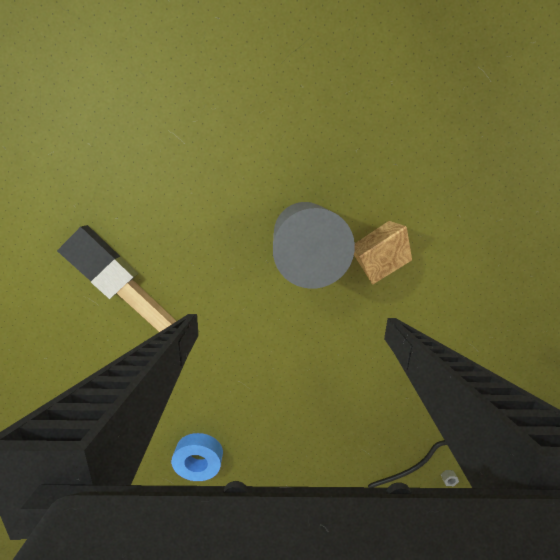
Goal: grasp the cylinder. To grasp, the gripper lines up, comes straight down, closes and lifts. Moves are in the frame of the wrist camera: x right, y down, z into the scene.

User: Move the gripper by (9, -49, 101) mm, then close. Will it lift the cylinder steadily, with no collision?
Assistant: Yes.

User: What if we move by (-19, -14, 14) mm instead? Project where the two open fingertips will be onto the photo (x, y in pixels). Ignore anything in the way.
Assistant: (172, 296) and (344, 300)

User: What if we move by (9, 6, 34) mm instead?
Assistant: (227, 325) and (380, 328)

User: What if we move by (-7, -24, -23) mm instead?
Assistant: (167, 278) and (389, 283)

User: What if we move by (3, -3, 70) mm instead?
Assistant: (228, 306) and (356, 309)

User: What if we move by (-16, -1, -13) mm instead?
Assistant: (156, 326) and (363, 330)

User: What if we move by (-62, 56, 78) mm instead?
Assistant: (148, 379) and (272, 381)

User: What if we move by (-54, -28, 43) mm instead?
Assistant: (136, 273) and (283, 276)

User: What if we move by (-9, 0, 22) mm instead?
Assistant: (192, 319) and (356, 322)
